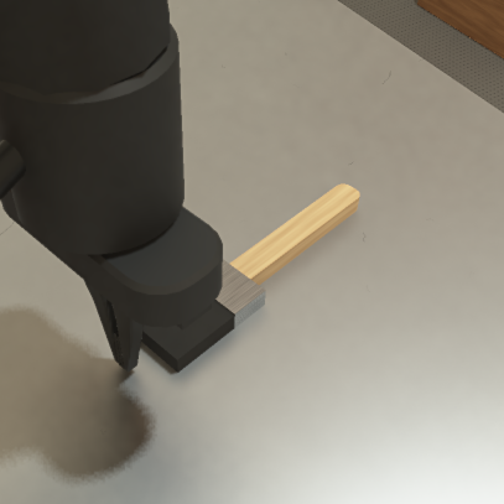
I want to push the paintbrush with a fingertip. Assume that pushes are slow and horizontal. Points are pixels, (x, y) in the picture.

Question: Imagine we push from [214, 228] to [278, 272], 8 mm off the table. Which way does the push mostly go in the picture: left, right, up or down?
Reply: right

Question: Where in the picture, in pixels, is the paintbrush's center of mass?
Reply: [240, 276]

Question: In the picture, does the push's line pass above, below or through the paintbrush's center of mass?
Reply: Above it

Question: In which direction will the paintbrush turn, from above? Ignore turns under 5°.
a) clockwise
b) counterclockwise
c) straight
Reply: a
